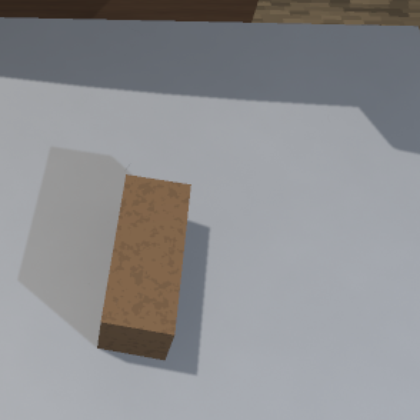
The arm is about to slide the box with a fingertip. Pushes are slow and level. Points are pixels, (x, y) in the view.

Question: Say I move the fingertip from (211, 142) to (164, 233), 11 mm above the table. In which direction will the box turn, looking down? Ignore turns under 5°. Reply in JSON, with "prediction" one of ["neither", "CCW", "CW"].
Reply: {"prediction": "neither"}
